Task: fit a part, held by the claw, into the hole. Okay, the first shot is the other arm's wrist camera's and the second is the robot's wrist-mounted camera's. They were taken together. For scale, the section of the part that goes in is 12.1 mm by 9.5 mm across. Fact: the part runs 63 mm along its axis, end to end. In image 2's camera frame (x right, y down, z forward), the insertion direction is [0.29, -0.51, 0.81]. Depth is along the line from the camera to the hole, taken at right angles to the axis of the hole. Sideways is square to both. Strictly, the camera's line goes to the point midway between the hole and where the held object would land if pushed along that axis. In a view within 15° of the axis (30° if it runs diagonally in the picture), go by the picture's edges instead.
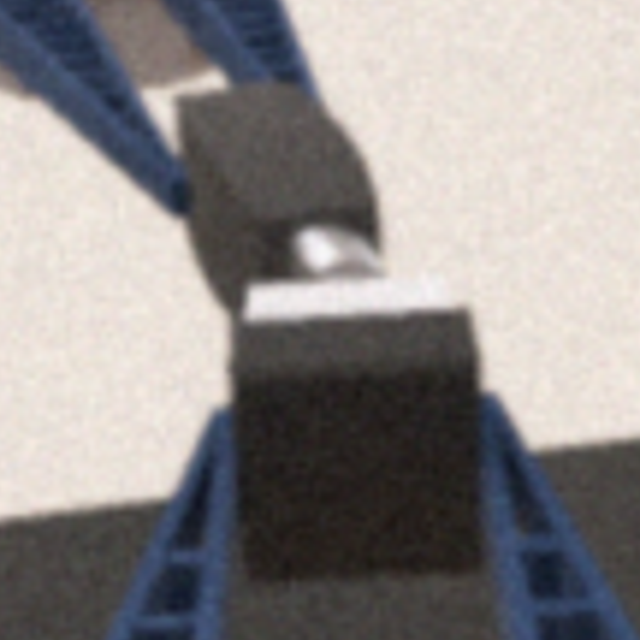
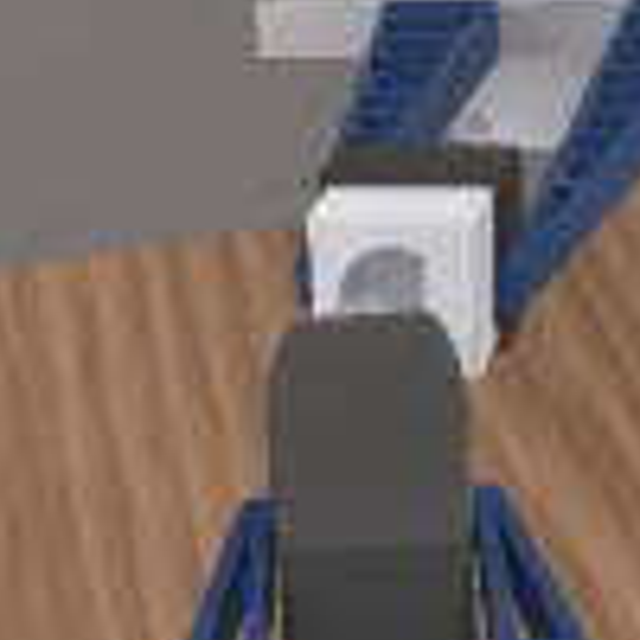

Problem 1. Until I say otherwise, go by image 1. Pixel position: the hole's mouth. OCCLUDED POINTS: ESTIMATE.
[350, 369]
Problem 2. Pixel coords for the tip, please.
[346, 309]
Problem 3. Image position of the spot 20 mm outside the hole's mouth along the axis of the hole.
[344, 294]
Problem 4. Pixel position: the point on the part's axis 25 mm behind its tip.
[291, 233]
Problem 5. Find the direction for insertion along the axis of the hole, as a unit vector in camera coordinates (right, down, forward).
[-0.05, 0.49, -0.87]
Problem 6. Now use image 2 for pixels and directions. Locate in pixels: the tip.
[363, 349]
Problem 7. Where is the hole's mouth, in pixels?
[393, 300]
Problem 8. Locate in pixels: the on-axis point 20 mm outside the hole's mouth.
[355, 367]
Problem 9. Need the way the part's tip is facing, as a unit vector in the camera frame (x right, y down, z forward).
[0.05, -0.50, 0.86]
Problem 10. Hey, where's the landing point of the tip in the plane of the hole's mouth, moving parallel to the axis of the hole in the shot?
[391, 298]
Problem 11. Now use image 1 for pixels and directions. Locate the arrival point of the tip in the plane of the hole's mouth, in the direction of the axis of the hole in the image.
[351, 367]
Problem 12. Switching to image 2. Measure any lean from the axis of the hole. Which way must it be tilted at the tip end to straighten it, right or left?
right
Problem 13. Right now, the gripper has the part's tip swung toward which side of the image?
Left
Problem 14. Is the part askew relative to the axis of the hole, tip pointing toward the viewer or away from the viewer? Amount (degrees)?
8° away
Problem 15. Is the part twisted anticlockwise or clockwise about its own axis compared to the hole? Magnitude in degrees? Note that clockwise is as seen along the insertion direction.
0°
